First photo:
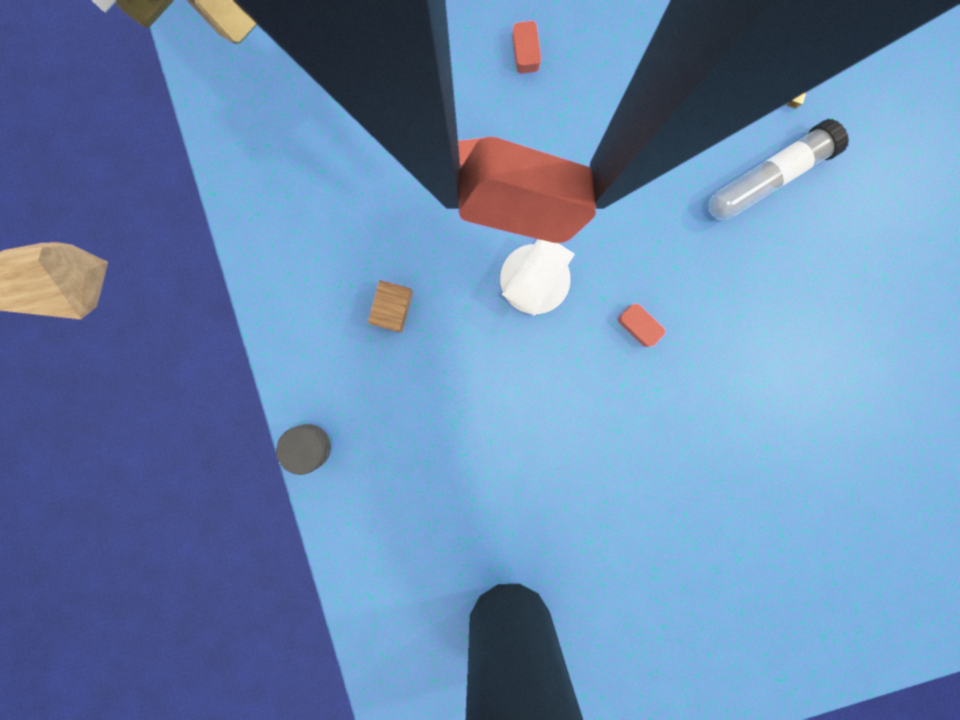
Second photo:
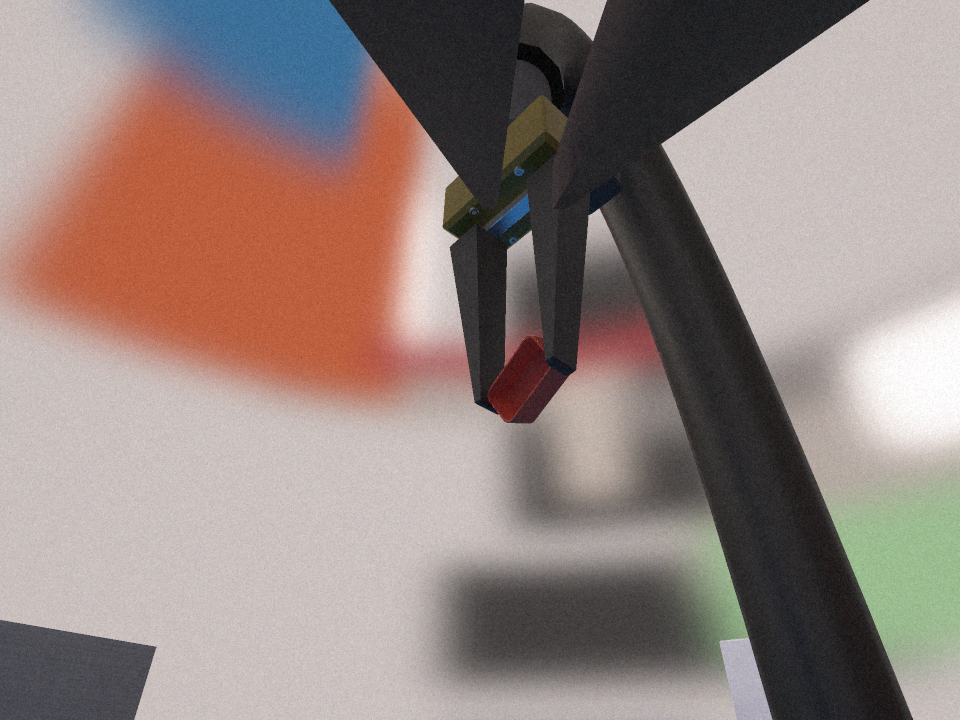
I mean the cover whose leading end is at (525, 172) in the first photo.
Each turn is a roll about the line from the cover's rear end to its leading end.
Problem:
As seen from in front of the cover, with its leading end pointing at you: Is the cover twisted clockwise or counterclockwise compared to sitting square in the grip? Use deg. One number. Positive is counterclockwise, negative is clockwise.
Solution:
24
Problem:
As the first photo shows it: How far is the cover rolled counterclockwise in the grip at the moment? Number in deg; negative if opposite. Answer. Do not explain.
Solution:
-24
